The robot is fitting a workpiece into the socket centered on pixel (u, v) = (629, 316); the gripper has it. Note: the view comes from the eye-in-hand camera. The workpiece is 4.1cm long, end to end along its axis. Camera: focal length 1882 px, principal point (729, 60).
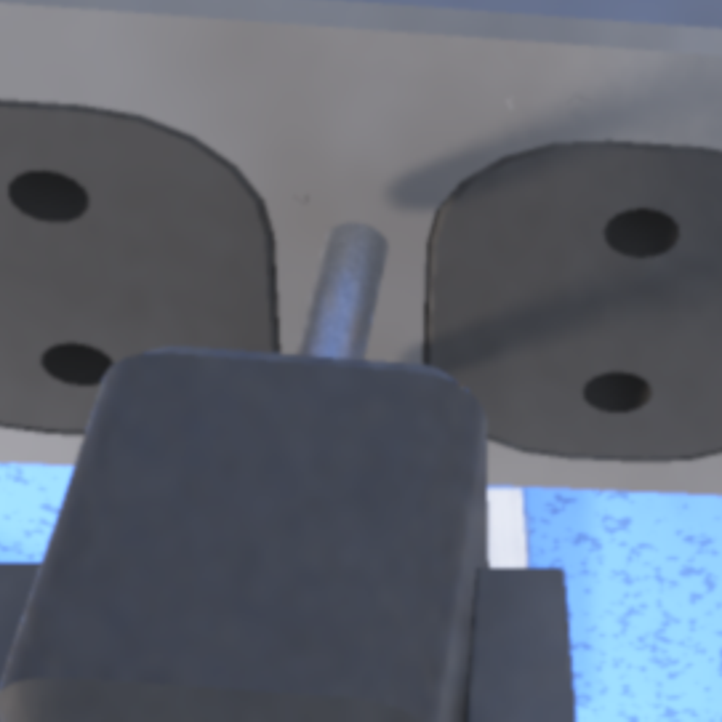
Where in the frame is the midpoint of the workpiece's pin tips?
(366, 324)
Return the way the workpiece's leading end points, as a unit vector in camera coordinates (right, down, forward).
[0.04, -0.69, 0.72]
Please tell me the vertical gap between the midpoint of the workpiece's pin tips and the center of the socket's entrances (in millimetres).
2 mm
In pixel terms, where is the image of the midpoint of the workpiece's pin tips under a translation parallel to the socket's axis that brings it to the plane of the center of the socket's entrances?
(369, 300)
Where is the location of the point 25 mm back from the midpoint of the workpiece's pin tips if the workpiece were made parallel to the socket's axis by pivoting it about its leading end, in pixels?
(324, 640)
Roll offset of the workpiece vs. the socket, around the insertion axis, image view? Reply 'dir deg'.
ccw 3
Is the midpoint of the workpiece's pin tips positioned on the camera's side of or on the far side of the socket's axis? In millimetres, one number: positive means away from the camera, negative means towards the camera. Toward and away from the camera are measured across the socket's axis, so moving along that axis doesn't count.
0
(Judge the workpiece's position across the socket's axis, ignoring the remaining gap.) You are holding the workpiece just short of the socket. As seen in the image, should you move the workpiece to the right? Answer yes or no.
Yes
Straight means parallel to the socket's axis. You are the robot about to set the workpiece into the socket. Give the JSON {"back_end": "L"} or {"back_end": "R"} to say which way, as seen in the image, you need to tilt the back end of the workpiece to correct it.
{"back_end": "R"}
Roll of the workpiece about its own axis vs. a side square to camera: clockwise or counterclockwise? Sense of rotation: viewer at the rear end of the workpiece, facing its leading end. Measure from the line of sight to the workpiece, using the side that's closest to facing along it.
counterclockwise
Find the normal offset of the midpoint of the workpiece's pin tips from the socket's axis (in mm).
19 mm
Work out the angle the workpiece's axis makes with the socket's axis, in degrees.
4°
